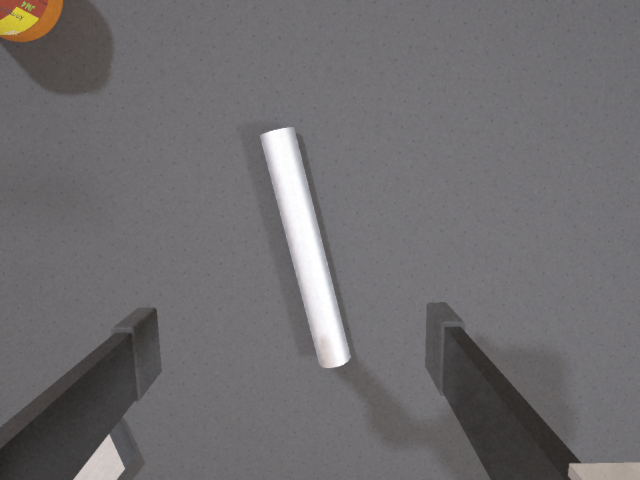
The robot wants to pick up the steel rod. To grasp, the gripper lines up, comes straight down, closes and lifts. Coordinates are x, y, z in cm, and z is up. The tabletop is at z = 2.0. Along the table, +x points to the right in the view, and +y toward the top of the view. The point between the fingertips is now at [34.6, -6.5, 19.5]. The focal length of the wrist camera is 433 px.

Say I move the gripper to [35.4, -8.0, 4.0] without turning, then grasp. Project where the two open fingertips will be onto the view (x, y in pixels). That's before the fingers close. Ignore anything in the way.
[251, 274] and [382, 272]

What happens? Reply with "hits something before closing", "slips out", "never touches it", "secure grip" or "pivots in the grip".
slips out

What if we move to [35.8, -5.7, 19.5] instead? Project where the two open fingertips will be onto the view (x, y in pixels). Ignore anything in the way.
[193, 319] and [461, 314]

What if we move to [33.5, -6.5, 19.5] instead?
[128, 340] and [393, 335]

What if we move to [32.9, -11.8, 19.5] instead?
[123, 476] and [374, 472]

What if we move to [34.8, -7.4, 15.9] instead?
[194, 329] and [408, 325]

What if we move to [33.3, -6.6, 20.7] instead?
[107, 359] and [395, 353]

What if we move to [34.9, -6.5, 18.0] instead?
[180, 325] and [423, 320]

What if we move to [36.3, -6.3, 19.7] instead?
[204, 337] and [475, 333]
